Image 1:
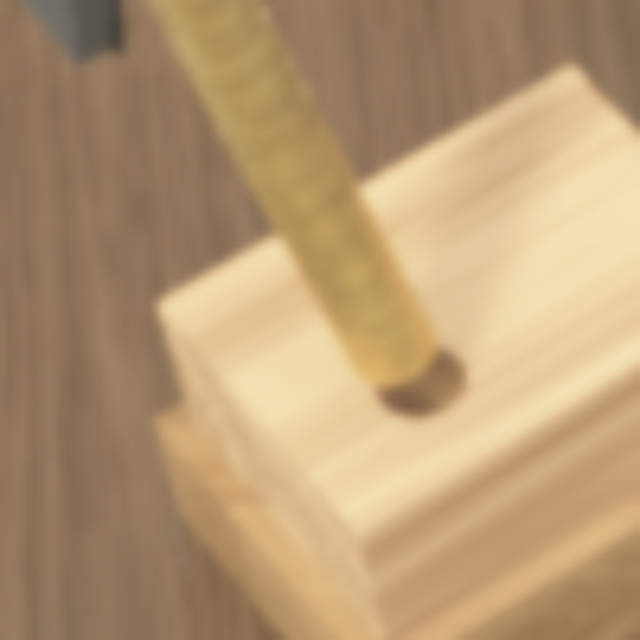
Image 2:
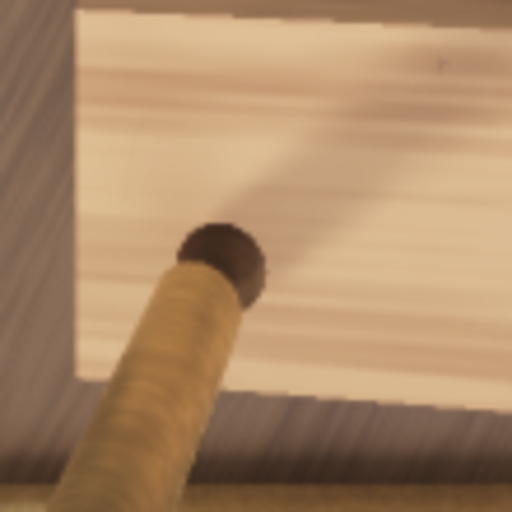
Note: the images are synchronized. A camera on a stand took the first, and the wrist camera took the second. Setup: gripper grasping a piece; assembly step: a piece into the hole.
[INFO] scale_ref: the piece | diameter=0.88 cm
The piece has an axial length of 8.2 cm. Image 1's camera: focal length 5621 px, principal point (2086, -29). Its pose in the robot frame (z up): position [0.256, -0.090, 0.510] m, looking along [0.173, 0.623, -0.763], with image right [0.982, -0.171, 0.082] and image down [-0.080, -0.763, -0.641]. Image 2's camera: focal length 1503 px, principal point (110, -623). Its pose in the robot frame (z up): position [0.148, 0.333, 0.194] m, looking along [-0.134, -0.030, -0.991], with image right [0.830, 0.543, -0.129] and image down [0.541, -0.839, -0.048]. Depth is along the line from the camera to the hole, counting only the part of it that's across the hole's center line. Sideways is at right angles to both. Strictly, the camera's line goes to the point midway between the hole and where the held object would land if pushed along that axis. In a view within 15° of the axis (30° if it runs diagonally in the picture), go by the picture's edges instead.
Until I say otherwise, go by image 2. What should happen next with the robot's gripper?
Tilt the piece's back end 8.3° right and 2.1° away from the camera, pivoting on its tip. Move the piece 1.9 mm right. Then slide it straight in.
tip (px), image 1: (393, 348)
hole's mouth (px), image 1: (421, 381)
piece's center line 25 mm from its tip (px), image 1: (316, 206)
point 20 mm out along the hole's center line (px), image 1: (391, 262)
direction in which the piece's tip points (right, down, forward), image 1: [0.06, 0.60, 0.80]
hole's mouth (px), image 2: (221, 268)
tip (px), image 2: (196, 310)
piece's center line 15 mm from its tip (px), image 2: (160, 396)
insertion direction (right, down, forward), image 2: [0.13, 0.05, 0.99]
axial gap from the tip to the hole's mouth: 7.5 mm
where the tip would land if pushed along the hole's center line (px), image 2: (201, 268)
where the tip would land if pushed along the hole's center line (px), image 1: (404, 392)

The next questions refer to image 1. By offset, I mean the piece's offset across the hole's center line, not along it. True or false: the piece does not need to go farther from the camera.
False

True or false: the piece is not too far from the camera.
True
